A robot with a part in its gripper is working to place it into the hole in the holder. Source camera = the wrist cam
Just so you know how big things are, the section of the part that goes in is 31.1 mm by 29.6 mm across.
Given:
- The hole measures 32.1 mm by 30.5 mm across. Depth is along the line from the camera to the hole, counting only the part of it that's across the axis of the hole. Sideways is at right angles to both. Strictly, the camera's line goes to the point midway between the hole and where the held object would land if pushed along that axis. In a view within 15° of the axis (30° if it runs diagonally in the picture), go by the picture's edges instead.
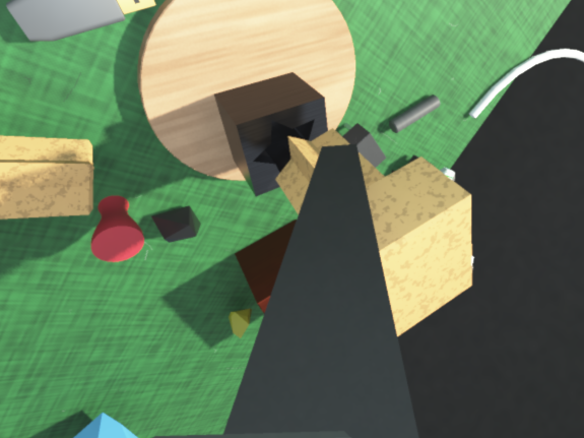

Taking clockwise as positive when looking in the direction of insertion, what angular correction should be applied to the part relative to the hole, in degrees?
10°
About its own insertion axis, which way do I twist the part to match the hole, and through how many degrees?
Clockwise, through 10 degrees.
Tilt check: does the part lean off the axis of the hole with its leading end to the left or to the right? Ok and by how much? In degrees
1 deg right
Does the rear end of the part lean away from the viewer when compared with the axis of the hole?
No
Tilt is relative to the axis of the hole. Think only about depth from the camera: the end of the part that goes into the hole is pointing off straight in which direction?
Away from the camera
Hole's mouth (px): [289, 148]
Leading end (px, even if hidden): [309, 159]
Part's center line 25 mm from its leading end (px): [336, 191]
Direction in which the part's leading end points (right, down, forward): [-0.47, -0.49, 0.73]
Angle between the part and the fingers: 29 deg
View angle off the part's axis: 38 deg
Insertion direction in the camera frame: [-0.51, -0.50, 0.70]
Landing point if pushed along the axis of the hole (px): [297, 145]
